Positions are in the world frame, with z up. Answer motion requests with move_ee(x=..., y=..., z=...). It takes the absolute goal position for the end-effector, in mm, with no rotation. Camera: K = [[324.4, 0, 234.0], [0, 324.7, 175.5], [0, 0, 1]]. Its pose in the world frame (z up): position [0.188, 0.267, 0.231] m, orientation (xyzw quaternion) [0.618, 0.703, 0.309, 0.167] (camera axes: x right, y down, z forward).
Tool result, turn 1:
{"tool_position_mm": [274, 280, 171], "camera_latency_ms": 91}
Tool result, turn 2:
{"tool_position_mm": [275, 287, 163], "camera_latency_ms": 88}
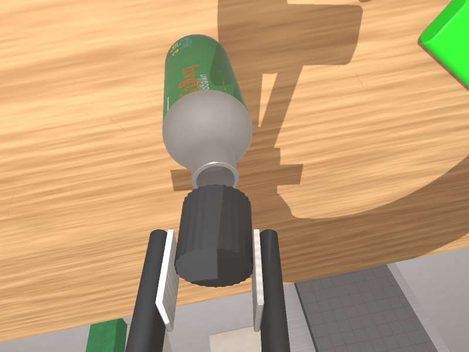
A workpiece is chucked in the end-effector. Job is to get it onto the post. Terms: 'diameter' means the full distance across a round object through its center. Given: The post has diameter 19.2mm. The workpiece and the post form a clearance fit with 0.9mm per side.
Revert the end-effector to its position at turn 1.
move_ee(x=274, y=280, z=171)

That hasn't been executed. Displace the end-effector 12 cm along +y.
move_ee(x=275, y=407, z=163)
